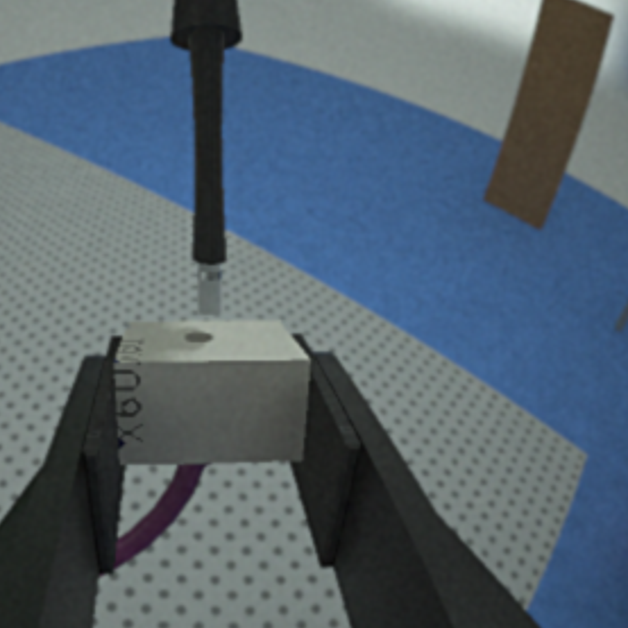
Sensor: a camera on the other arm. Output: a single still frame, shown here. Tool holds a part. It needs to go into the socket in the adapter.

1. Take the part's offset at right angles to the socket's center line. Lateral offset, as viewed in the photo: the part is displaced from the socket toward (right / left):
Right

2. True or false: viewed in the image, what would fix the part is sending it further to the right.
False

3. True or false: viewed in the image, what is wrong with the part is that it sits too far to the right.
True
